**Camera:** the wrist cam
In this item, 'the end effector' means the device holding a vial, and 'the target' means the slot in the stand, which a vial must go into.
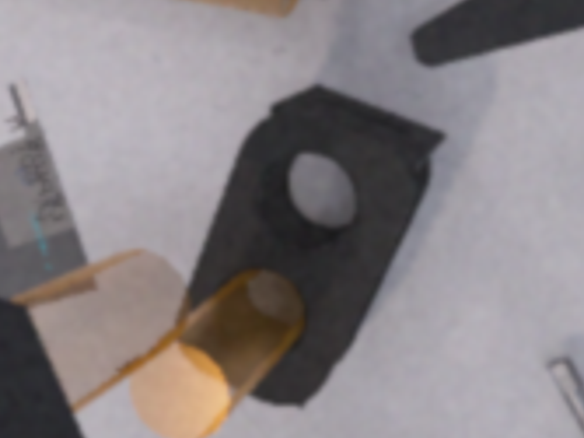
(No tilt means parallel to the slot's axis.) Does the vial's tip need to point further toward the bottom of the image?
No
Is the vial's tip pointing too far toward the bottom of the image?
Yes
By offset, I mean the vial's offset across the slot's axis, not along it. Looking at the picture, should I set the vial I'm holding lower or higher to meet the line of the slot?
higher
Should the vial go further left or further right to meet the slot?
right
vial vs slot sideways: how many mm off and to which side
21.7 mm, left
